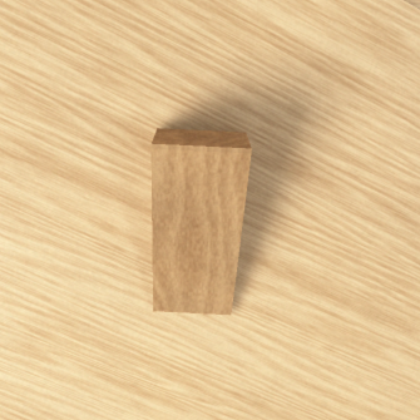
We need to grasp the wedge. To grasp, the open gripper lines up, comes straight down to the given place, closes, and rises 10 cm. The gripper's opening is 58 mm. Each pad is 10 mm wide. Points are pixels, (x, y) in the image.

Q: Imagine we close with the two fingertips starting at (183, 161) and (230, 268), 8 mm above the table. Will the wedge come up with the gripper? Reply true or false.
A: false
